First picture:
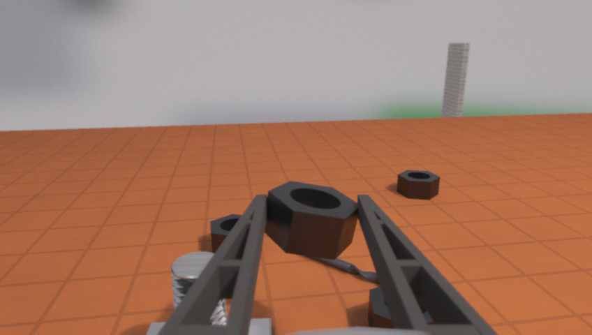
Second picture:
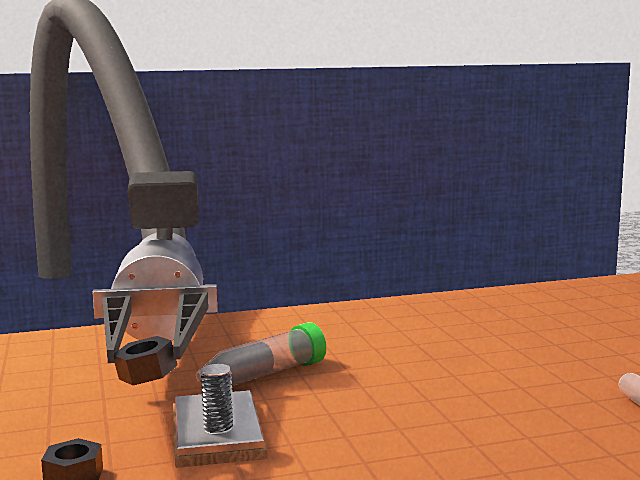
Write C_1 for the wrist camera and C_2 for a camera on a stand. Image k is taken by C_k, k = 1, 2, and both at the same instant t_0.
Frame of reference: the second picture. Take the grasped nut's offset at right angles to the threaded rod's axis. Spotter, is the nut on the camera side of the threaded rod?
Yes

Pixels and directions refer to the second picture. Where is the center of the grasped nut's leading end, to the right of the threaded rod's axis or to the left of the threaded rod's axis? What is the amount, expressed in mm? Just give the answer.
left, 42.2 mm

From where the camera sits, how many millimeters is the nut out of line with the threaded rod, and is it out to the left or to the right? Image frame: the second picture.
42.2 mm, to the left
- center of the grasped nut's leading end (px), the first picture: (307, 237)
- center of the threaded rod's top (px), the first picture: (197, 263)
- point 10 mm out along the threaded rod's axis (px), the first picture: (195, 239)
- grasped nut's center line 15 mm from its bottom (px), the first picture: (314, 202)
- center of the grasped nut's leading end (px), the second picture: (148, 372)
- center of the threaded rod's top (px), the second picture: (216, 368)
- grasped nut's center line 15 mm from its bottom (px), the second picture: (142, 350)
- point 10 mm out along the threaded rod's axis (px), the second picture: (215, 354)
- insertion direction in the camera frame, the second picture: [0.01, 0.98, 0.22]
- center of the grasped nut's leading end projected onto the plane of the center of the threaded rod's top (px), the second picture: (148, 379)
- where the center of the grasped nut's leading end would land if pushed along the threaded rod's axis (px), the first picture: (306, 247)

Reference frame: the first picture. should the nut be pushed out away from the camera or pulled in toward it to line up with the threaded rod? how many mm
pulled in toward the camera, 7.6 mm

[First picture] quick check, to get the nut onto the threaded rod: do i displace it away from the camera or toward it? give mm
toward the camera, 7.6 mm
